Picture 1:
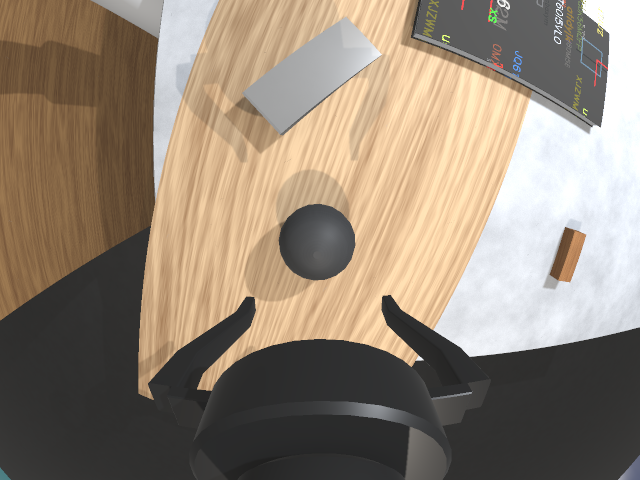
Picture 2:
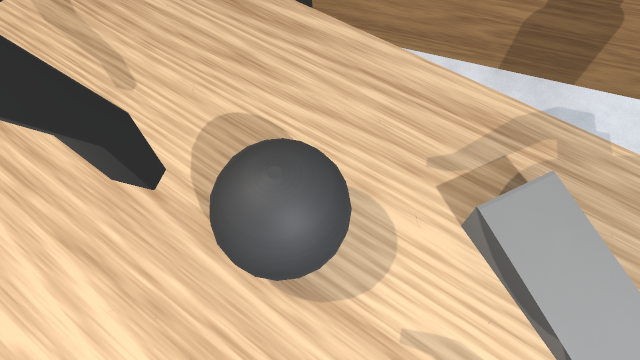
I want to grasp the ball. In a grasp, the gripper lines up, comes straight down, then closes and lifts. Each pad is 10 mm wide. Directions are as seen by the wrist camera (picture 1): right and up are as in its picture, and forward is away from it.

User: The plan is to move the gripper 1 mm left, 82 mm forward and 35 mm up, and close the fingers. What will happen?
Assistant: It's held firmly, and lifts cleanly.
